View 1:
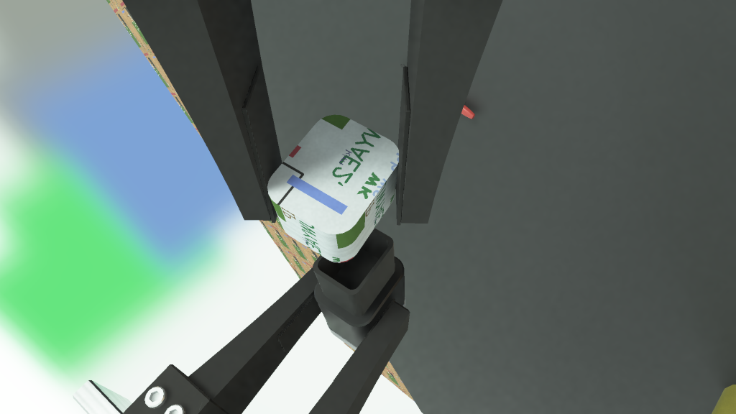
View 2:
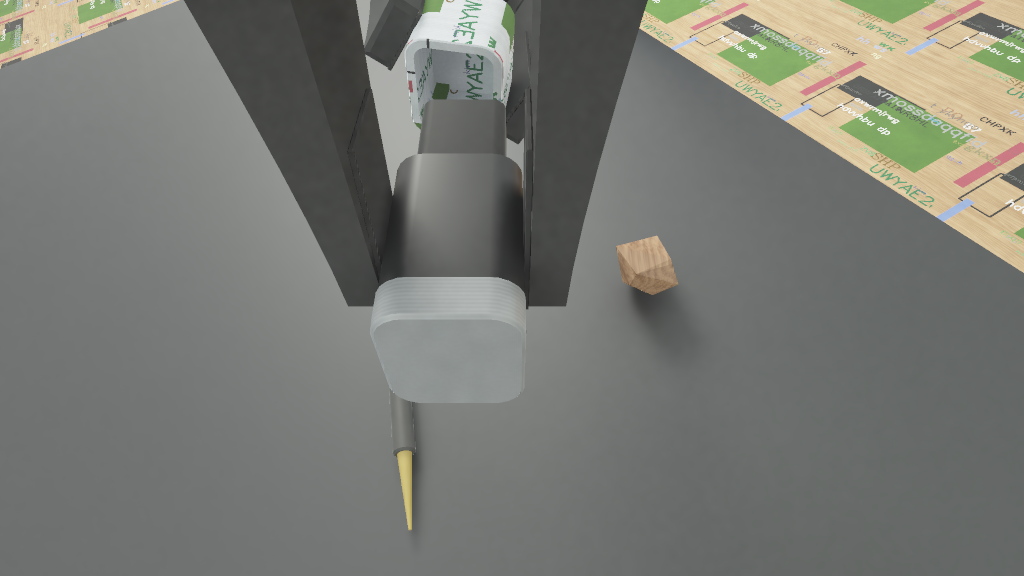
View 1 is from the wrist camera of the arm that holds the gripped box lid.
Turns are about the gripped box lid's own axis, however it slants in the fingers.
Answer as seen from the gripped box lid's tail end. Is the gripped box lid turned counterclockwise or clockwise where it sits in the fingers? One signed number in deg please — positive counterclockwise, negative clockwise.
-31
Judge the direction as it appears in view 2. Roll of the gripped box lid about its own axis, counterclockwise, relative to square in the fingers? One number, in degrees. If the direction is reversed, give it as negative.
31
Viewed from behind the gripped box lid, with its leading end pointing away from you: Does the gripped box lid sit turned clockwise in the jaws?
Yes
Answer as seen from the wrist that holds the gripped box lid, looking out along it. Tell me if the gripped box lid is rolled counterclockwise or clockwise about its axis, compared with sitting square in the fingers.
Clockwise
